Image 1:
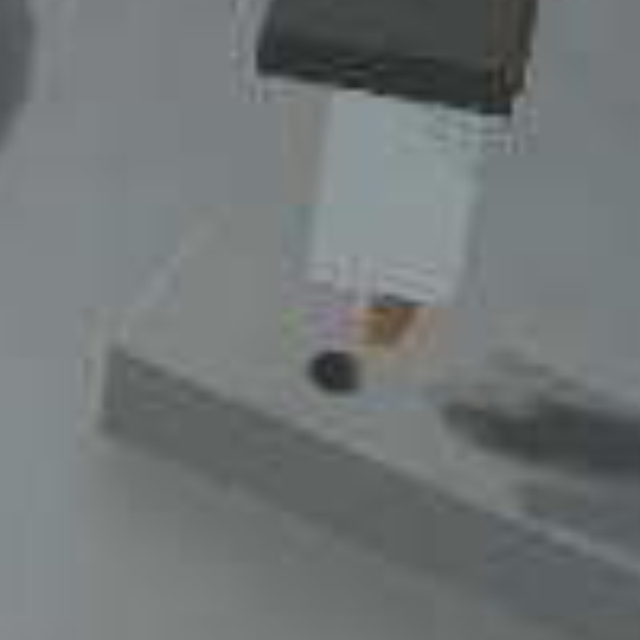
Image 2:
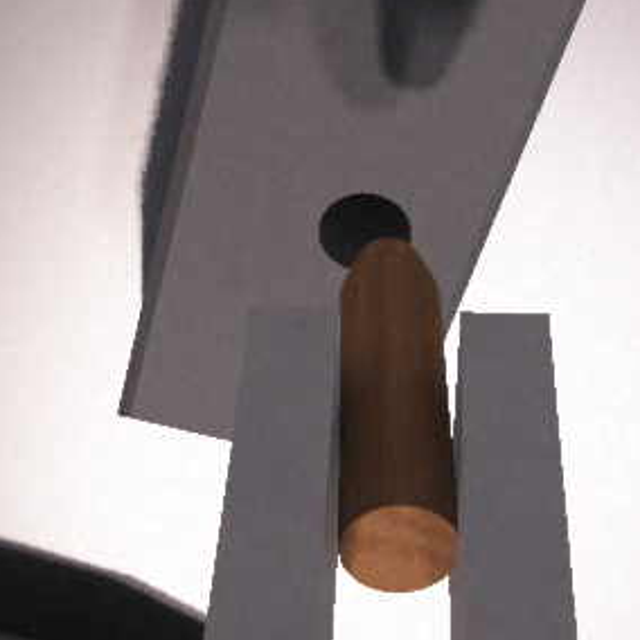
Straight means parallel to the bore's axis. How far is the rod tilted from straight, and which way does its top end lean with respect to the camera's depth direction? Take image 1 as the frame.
3 degrees, top end toward the camera

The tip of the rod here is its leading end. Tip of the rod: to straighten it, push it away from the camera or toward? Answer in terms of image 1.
Toward

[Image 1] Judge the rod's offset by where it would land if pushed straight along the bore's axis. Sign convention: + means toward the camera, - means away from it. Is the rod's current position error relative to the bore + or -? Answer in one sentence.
The error is +.

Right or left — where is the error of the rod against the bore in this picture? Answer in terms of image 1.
Right
